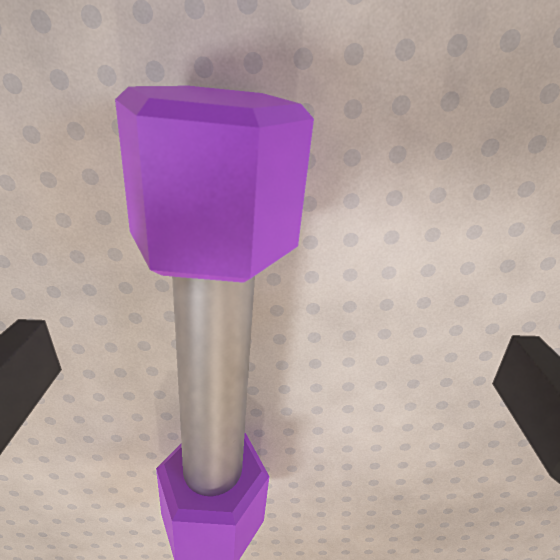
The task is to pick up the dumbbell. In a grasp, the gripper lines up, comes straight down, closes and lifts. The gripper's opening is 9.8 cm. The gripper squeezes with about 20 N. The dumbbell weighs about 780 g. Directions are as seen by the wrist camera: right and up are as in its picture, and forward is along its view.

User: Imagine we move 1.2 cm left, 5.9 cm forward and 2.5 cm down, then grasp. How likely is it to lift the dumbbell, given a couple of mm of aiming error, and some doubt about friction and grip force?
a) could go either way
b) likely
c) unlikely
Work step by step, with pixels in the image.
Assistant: Open fingertips: (114, 387) and (379, 395)
Their height above the table: 1.6 cm
Way in: clear.
The fingers overlap it by 1.6 cm from their tips.
Width at the pads: 2.4 cm
Once gripped, the pads press on it head-on.
Weight: about 780 g
Center of mass: (213, 378), 1.0 cm horizontally from the middle of where it's gripped
The pads can hold that.
Answer: b

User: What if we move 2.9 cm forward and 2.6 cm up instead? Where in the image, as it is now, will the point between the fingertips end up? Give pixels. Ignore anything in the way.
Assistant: (278, 244)

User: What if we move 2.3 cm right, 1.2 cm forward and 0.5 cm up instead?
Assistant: (370, 325)

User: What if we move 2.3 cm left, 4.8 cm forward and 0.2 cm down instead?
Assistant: (212, 334)

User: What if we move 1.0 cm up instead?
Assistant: (277, 307)
